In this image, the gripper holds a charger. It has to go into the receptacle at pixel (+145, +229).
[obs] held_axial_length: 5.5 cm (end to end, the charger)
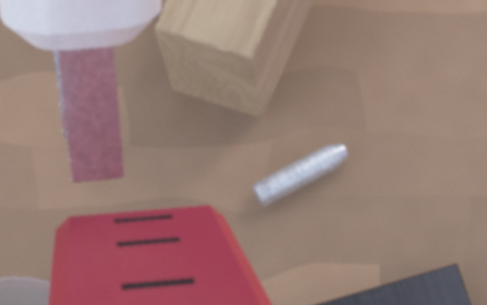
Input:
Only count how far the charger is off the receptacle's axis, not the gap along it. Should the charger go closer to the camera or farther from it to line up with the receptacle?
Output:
Closer
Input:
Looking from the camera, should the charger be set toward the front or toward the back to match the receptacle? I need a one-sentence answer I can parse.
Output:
It should be set toward the front.
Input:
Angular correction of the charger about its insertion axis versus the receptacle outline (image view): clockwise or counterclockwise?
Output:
clockwise
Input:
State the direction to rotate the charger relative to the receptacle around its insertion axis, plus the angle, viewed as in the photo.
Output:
clockwise, 4°
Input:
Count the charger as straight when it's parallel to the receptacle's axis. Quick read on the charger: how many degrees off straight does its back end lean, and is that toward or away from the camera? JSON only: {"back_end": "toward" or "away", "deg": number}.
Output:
{"back_end": "toward", "deg": 17}
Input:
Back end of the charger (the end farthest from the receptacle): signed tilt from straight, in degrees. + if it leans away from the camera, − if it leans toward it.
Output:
-17°
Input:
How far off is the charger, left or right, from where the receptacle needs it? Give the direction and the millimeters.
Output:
5.6 mm left
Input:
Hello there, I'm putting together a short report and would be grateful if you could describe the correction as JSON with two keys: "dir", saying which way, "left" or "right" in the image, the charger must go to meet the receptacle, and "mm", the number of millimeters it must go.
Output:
{"dir": "right", "mm": 5.6}
